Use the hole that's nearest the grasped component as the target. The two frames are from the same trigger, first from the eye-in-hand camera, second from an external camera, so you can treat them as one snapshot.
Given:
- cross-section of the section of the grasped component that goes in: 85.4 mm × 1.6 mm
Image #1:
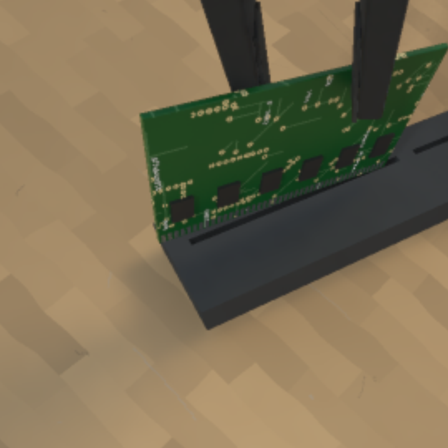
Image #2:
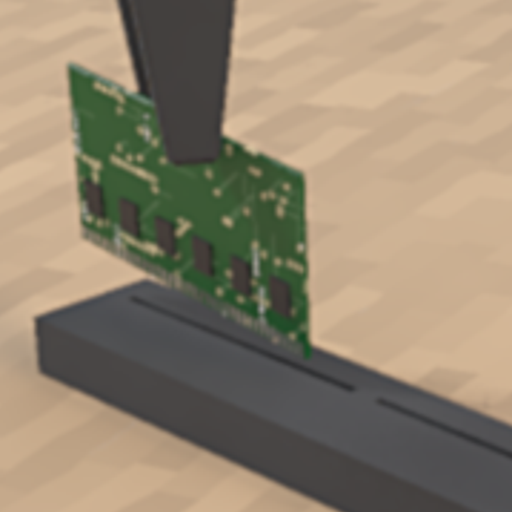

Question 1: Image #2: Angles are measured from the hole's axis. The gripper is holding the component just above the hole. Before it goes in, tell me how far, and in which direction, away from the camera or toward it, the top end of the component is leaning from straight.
8.1 degrees, toward the camera

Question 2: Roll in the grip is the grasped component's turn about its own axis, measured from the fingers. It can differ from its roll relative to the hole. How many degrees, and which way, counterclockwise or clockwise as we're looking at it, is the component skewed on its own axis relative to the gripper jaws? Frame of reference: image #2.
30.1 degrees counterclockwise

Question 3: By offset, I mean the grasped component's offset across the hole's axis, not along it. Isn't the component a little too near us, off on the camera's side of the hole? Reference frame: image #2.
No

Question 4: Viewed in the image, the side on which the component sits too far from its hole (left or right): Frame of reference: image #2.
Left

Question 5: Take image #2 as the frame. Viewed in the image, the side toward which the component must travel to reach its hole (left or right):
Right

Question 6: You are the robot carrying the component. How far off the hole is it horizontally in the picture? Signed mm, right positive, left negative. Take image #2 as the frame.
-10 mm
